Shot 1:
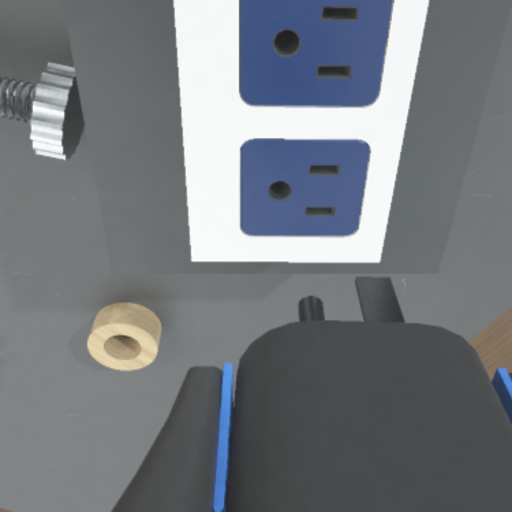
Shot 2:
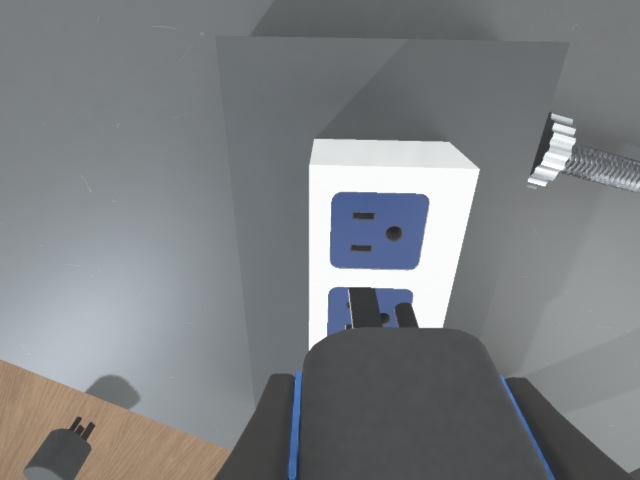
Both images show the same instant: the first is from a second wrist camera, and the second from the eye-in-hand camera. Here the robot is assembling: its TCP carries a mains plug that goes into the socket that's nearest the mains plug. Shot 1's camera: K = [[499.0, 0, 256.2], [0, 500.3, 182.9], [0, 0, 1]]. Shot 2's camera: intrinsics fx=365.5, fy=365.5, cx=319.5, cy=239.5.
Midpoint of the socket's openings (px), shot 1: (302, 191)
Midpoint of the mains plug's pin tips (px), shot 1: (341, 304)
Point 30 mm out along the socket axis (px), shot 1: (315, 269)
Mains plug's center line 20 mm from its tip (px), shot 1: (356, 391)
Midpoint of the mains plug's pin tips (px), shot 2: (379, 307)
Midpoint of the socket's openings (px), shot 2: (377, 233)
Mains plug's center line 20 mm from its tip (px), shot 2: (393, 376)
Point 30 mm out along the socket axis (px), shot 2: (389, 284)
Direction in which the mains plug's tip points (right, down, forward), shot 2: [-0.01, -0.55, 0.83]
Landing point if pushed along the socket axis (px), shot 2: (366, 233)
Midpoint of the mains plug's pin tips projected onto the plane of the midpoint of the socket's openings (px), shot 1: (316, 191)
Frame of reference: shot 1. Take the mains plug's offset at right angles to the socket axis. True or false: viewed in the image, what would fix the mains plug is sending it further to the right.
False
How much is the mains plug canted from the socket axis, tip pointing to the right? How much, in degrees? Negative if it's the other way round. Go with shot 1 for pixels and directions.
1.3
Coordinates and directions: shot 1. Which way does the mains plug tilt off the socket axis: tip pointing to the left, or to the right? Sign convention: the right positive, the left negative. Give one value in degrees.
1.3
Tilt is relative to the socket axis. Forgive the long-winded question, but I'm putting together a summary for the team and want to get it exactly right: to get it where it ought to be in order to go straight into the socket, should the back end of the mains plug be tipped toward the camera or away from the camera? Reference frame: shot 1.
Away
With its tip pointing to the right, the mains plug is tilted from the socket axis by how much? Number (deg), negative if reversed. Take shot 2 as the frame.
-1.2
